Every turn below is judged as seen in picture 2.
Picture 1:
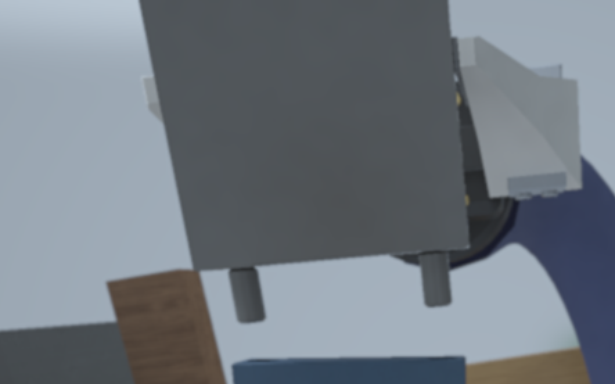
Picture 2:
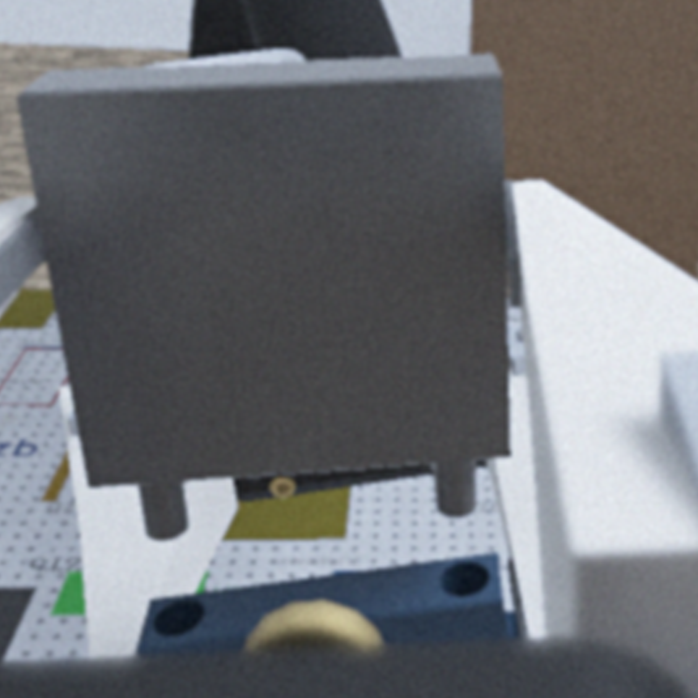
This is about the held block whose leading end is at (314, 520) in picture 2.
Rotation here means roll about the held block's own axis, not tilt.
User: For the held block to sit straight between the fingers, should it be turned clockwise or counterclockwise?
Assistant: clockwise
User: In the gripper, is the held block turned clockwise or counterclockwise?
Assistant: counterclockwise
